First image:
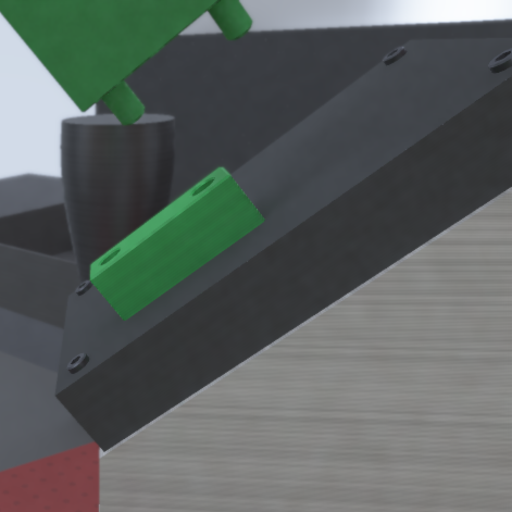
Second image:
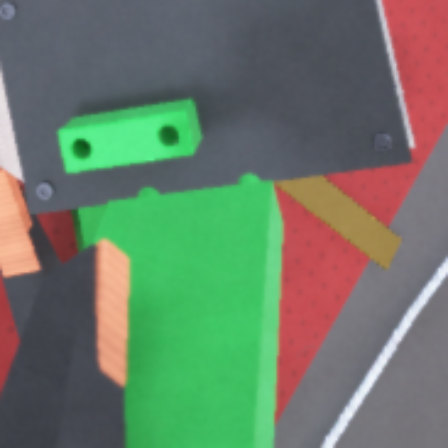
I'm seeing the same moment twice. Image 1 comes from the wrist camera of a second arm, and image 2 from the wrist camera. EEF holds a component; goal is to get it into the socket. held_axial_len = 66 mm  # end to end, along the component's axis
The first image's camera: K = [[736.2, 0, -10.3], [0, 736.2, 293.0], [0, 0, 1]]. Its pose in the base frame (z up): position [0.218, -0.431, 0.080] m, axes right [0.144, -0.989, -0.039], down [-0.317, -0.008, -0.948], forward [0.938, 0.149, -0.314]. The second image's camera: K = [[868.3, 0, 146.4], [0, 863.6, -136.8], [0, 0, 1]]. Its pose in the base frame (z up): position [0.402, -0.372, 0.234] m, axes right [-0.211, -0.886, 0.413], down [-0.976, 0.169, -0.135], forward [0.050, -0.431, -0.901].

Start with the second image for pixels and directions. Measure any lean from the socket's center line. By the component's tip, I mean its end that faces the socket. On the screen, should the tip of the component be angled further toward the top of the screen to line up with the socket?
No

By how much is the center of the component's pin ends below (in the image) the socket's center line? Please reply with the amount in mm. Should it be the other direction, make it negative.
2.3

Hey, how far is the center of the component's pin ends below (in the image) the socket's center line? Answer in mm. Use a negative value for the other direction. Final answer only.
2.3

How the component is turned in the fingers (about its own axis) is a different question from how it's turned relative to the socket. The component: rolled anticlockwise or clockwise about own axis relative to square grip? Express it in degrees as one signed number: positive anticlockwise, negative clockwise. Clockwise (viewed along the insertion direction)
-26

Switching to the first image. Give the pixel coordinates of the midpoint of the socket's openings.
(154, 222)

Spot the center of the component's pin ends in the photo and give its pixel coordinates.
(187, 76)

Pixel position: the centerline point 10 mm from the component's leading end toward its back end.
(150, 27)

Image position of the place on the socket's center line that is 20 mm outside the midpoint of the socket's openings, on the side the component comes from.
(85, 136)

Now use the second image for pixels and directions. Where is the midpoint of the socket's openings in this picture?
(124, 142)

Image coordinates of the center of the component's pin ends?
(199, 189)

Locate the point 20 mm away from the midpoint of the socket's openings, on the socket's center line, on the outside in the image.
(98, 174)

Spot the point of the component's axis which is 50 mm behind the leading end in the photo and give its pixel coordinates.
(157, 387)

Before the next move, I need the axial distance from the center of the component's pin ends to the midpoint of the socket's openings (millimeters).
17.5 mm

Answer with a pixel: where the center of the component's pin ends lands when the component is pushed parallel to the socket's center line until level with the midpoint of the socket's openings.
(213, 160)

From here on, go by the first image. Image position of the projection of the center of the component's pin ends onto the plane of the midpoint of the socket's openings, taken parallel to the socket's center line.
(251, 160)
